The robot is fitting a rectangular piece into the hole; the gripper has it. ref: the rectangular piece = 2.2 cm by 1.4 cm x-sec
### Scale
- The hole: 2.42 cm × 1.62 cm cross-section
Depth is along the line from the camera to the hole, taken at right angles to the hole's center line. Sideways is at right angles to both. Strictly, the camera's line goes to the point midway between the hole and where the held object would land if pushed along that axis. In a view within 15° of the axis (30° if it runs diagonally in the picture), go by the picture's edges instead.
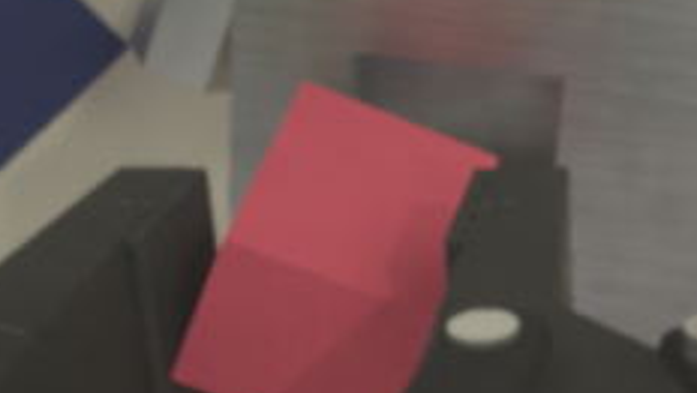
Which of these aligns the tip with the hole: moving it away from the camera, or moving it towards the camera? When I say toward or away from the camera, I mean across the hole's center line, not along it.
Towards

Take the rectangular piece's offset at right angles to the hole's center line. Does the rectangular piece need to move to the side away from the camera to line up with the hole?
No

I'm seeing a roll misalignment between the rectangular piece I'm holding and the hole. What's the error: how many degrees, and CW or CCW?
17° CW

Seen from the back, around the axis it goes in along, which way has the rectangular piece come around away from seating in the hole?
Clockwise

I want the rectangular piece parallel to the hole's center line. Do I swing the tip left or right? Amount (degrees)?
Right, 3°

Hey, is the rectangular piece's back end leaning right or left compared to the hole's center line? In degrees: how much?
Right, 3°

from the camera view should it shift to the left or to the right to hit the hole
to the right

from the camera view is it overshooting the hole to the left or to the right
to the left

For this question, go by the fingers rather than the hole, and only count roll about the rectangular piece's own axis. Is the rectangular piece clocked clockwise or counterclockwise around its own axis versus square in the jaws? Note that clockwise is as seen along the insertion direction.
Clockwise

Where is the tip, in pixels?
(378, 175)

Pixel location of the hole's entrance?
(453, 131)

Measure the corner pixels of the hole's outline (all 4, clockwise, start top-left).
(352, 51), (565, 77), (550, 207), (345, 184)

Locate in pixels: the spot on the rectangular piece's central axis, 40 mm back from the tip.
(325, 350)

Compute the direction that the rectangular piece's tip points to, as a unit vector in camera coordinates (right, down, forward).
[-0.04, -0.40, 0.92]

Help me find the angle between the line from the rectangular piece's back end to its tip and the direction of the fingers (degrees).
5°

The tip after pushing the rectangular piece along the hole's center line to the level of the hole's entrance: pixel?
(393, 140)
